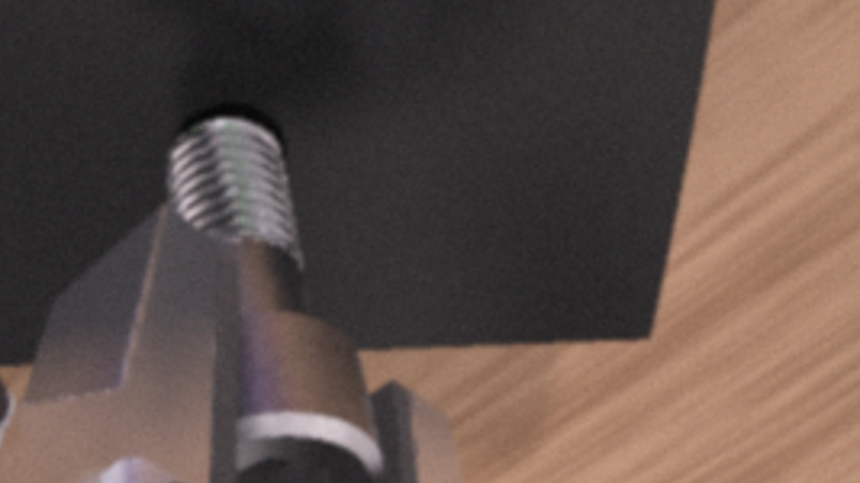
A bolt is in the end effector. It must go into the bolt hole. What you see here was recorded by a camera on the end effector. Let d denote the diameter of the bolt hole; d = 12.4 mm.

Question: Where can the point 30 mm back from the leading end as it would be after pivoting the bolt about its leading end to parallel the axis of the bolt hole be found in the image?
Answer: (214, 364)

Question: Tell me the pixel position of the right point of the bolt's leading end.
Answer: (278, 158)

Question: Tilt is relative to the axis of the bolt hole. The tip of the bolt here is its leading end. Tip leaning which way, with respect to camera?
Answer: Toward the camera.

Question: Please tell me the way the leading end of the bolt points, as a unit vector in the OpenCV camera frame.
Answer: [-0.11, -0.78, 0.61]

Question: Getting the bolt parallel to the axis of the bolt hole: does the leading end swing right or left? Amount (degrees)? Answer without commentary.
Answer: right, 7°

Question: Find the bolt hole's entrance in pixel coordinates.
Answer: (229, 151)

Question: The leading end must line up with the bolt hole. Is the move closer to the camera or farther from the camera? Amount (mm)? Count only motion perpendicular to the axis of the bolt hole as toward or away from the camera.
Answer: farther, 3 mm

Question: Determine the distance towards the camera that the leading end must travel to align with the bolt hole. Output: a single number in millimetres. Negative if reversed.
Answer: -3

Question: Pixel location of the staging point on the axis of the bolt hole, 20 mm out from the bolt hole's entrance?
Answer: (225, 268)

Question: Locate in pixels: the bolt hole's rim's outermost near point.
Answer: (232, 103)

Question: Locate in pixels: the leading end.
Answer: (223, 160)

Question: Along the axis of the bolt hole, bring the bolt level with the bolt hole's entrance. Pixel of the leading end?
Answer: (224, 127)

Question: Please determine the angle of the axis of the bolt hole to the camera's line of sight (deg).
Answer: 34°

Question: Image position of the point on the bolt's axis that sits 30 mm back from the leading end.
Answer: (256, 391)

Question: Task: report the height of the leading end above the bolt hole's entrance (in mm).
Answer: 6 mm

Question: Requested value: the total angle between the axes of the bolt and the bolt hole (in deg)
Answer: 10°
